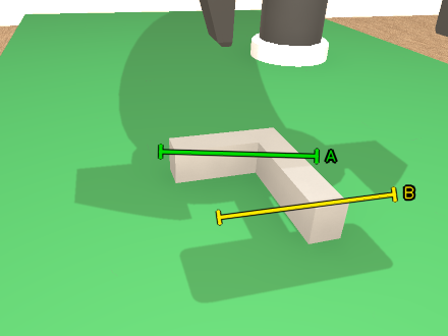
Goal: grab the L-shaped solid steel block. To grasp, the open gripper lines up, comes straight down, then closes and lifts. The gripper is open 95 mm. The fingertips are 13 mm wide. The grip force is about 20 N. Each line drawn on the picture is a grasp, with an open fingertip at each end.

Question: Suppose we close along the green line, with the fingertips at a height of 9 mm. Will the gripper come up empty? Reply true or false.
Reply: false
